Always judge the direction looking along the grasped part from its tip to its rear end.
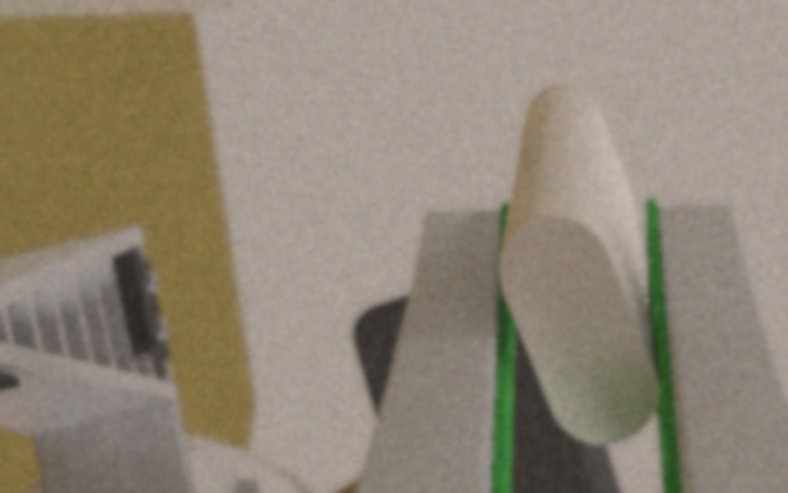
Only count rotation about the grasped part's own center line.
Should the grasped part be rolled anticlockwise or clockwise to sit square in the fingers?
anticlockwise

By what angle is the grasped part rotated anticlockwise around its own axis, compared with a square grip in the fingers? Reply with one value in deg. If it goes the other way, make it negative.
-20
